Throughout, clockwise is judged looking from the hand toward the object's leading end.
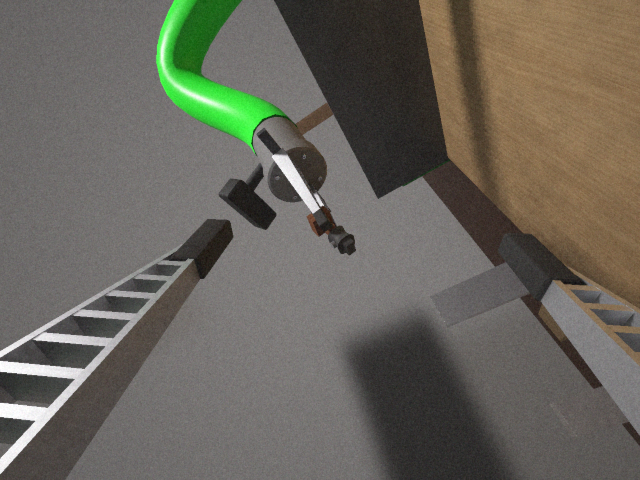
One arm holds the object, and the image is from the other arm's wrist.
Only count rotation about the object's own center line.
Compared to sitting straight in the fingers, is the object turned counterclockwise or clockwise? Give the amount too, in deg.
Counterclockwise, 15°
